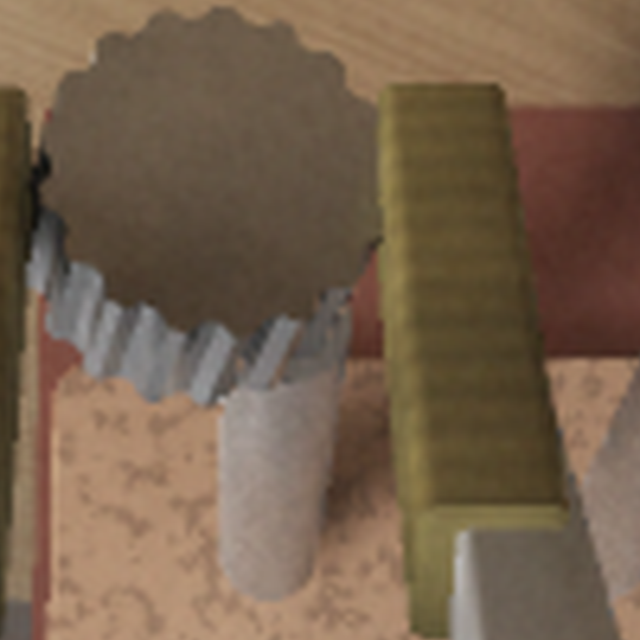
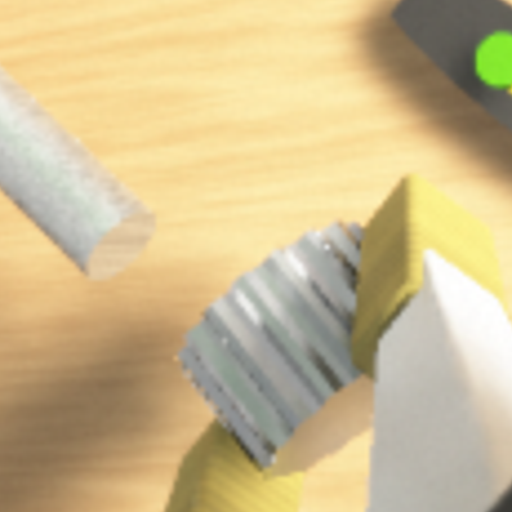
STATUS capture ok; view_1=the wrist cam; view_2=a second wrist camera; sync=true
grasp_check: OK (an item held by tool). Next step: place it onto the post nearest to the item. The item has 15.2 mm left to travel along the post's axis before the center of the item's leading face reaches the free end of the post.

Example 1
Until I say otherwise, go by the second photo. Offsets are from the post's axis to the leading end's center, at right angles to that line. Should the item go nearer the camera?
No

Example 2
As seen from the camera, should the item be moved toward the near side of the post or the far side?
far

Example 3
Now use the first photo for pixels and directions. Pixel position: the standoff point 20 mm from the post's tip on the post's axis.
(297, 210)

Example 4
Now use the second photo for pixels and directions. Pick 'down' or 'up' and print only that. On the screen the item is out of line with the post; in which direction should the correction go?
down

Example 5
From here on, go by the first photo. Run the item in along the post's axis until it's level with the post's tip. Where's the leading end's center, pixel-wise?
(189, 329)

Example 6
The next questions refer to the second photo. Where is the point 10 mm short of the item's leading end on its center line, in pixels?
(338, 381)

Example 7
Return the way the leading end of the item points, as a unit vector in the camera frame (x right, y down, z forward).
[-0.61, -0.75, 0.24]

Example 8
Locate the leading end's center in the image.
(271, 297)

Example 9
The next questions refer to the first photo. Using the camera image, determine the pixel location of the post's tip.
(287, 321)

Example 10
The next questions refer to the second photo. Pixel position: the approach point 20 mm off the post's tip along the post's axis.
(267, 387)

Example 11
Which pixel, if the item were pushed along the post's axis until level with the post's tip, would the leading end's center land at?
(159, 190)

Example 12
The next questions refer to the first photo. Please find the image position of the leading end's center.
(187, 247)

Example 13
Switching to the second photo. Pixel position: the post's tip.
(121, 245)

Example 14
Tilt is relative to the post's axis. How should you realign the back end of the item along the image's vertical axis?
Tilt it up

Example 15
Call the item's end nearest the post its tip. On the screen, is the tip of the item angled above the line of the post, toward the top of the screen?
Yes

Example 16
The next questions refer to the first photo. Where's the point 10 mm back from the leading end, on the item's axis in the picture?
(210, 186)
